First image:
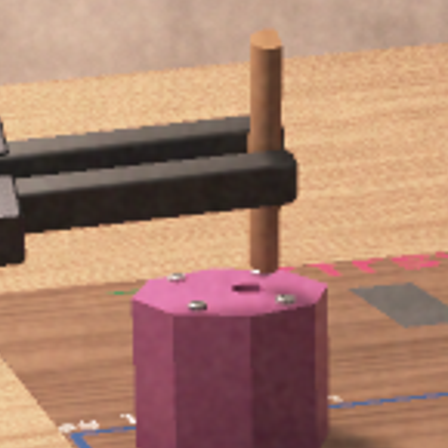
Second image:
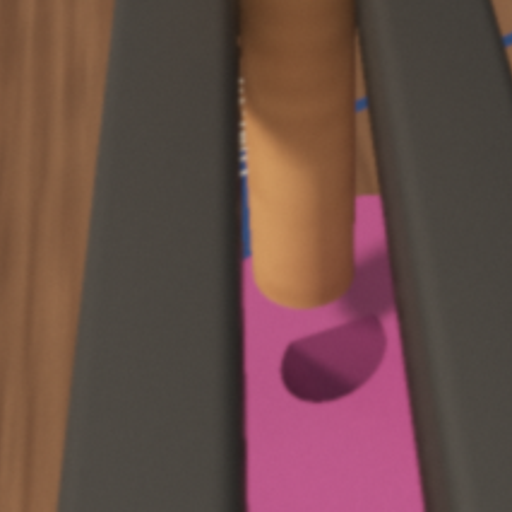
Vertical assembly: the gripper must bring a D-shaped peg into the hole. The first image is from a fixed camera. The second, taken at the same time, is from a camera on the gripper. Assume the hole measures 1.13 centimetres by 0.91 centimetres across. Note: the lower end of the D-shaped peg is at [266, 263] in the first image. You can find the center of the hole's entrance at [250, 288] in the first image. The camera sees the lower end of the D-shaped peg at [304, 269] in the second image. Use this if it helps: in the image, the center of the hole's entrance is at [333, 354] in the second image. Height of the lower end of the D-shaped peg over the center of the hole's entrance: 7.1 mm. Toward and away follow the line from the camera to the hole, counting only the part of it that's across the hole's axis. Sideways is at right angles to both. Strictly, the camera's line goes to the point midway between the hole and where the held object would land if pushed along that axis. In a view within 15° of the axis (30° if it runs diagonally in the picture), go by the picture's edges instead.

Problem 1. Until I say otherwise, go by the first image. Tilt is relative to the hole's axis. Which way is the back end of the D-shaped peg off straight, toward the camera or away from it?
Toward the camera, by 22.0°.
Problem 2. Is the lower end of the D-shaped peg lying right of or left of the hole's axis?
Right
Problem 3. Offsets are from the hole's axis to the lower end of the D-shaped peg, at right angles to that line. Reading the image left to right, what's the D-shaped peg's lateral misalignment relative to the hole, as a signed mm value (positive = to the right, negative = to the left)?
+5 mm
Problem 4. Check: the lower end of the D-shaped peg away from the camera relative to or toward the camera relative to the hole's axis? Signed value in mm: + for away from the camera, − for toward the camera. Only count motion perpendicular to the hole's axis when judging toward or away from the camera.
+1
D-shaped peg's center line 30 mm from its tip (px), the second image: [297, 23]
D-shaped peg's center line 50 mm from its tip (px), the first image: [268, 113]
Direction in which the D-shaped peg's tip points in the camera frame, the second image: [0.03, 0.84, 0.55]
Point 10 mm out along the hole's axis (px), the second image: [292, 285]
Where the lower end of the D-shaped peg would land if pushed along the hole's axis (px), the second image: [331, 317]
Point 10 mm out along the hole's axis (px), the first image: [250, 254]
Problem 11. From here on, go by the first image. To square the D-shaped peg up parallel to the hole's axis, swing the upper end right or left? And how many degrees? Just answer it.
Left, 1.0°
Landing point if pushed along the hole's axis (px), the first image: [267, 287]
